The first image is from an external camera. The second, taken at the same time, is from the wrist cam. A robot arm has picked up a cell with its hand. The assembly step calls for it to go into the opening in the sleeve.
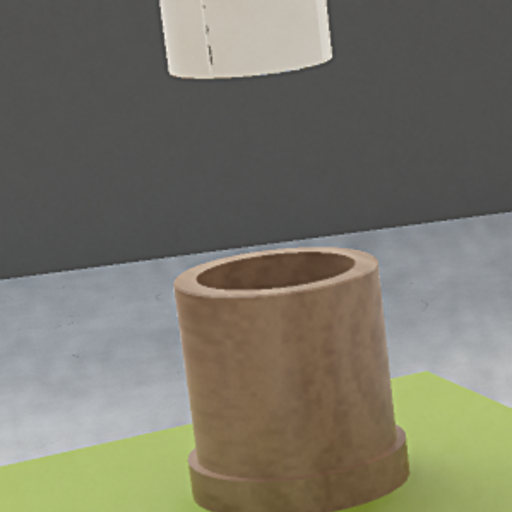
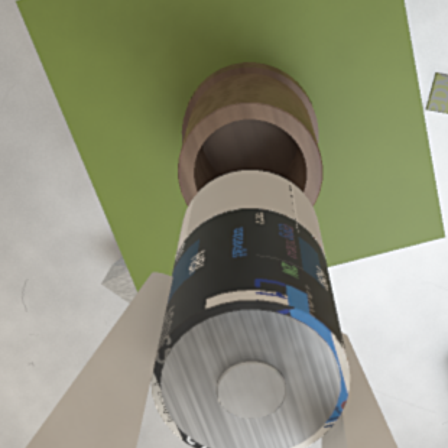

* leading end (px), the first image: (251, 65)
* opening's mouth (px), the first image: (276, 270)
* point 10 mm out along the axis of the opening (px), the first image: (270, 223)
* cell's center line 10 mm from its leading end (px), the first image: (245, 15)
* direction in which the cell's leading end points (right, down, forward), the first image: [0.08, 0.94, 0.33]
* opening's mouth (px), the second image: (250, 175)
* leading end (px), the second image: (250, 234)
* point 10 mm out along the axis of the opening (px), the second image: (250, 187)
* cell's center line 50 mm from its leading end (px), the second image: (251, 350)
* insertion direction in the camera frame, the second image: [-0.05, -0.46, 0.89]
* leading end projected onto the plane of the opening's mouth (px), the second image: (250, 175)
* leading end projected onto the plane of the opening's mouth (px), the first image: (276, 270)

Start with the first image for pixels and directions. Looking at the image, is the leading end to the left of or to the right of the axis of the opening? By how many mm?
0.0 mm

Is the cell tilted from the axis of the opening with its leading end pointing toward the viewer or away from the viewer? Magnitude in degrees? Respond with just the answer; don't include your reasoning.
0°
